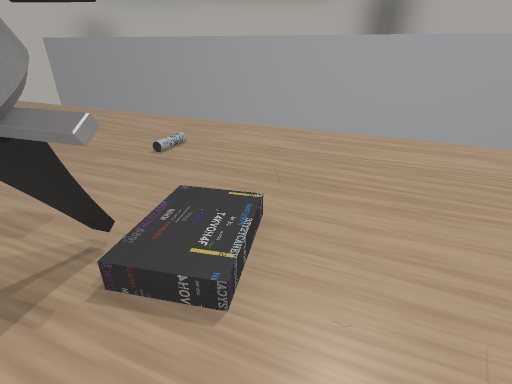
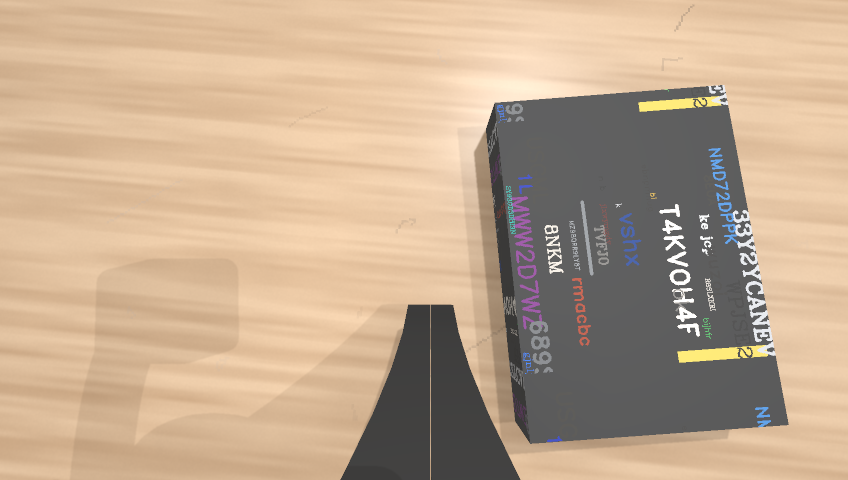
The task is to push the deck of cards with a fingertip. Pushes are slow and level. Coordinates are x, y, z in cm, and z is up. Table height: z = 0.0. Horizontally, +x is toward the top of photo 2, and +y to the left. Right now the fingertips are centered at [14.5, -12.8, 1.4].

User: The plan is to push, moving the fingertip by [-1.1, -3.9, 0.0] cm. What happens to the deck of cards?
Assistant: It slides, and turns counterclockwise by about 20° (seen from above).

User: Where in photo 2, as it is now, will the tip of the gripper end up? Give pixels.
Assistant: [575, 355]

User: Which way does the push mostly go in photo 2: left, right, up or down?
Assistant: right

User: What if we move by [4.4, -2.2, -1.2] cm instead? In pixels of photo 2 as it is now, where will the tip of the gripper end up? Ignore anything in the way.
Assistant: [500, 169]
